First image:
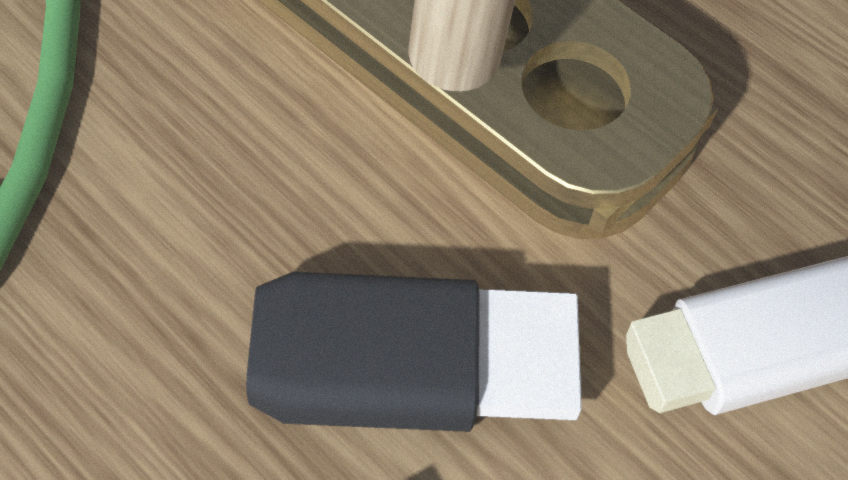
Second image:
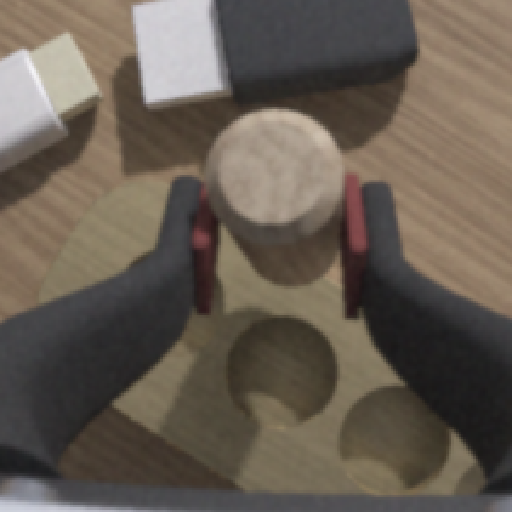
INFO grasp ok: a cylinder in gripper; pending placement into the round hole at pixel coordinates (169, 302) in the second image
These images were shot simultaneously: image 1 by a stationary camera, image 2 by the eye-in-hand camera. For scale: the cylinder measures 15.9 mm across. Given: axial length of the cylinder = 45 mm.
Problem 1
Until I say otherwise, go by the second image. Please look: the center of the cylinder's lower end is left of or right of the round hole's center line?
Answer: Right

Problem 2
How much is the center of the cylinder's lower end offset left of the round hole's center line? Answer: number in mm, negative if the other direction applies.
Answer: -22.1

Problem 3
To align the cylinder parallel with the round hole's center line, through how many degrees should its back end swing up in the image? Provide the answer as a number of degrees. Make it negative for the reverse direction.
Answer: -1

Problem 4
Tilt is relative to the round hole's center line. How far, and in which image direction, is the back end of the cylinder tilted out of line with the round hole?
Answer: 3° to the left

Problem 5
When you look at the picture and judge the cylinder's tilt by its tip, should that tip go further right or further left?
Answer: The tip should go further left.

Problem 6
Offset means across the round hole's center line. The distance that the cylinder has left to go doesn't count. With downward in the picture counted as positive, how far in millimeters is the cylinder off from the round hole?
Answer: -8.9 mm

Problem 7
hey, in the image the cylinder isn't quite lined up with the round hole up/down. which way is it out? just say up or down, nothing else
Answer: up
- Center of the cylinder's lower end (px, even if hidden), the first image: [453, 59]
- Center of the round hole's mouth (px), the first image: [576, 84]
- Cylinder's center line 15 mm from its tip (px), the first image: [463, 4]
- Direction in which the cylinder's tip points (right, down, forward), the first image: [-0.08, 0.47, 0.88]
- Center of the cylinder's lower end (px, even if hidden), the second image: [292, 240]
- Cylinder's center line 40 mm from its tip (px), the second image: [275, 183]
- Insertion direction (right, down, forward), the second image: [0.07, 0.15, 0.99]
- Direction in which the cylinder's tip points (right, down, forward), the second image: [0.11, 0.17, 0.98]
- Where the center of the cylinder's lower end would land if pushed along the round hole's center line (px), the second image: [292, 251]
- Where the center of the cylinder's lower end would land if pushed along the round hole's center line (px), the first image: [448, 101]

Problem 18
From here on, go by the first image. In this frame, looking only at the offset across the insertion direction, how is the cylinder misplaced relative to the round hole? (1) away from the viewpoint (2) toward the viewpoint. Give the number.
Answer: 2
